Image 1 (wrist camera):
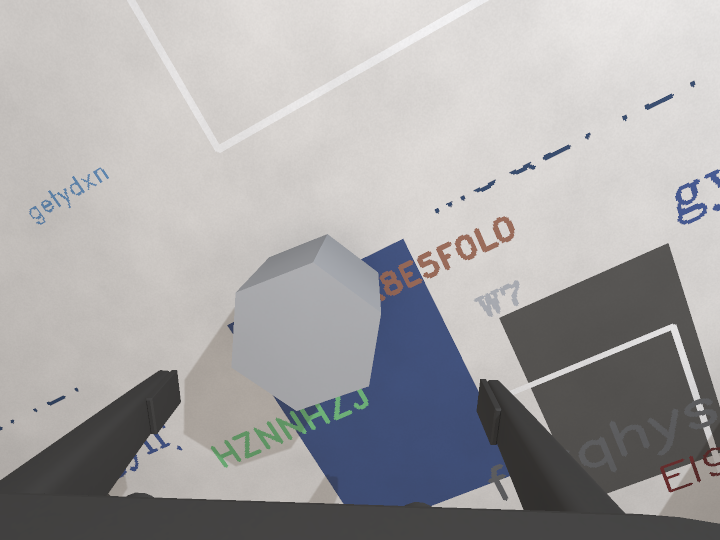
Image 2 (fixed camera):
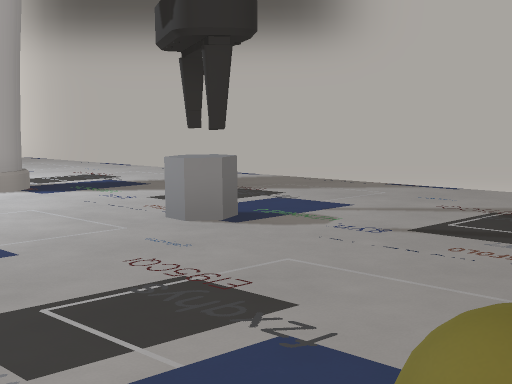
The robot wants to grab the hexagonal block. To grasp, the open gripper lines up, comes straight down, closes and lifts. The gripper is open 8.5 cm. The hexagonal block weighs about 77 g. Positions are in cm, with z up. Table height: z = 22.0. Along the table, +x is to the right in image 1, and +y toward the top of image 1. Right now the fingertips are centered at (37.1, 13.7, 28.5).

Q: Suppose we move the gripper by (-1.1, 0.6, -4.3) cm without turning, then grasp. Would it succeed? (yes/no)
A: yes

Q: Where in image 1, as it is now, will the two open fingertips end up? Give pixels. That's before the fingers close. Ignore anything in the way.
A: (198, 309) and (419, 315)

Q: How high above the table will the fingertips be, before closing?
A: 2.2 cm
